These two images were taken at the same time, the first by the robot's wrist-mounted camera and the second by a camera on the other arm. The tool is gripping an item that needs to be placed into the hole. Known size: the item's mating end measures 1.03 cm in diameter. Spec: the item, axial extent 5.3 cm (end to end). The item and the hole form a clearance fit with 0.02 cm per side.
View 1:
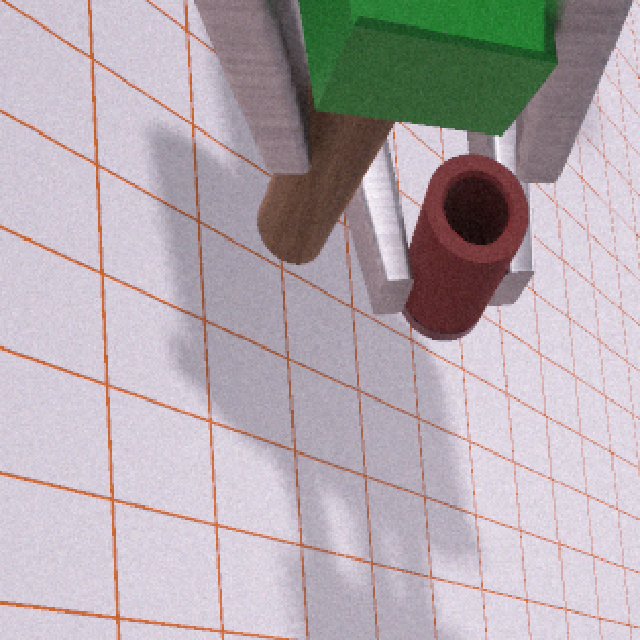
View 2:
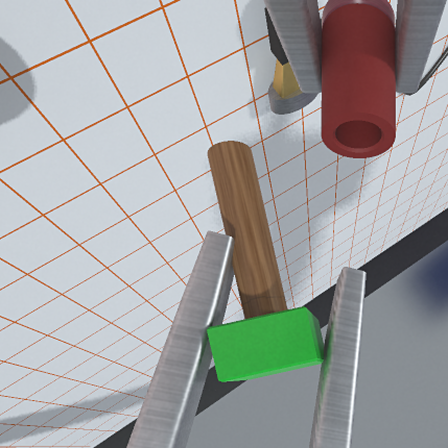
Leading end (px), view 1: (290, 228)
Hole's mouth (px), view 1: (478, 208)
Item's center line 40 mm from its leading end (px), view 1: (391, 24)
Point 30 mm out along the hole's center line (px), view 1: (542, 57)
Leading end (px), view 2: (229, 153)
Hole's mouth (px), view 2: (358, 137)
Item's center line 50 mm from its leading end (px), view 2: (276, 358)
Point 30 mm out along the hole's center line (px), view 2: (358, 265)
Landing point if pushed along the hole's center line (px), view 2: (230, 144)
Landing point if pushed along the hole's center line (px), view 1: (290, 237)
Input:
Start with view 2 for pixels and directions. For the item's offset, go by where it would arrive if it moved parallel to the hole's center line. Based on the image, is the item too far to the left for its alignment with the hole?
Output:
Yes
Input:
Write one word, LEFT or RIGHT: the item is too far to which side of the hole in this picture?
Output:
LEFT
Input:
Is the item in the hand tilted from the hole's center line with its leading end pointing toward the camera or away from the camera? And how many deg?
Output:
Toward, 1°
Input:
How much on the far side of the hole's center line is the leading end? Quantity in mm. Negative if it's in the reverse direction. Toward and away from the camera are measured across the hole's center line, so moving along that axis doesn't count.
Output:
+8.6
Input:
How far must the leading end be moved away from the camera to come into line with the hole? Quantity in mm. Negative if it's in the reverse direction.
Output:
-8.6
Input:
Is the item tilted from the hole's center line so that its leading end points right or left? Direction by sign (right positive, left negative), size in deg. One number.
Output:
-13
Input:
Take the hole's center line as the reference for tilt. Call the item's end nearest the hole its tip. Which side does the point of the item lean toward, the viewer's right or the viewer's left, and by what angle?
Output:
The viewer's left, 13°
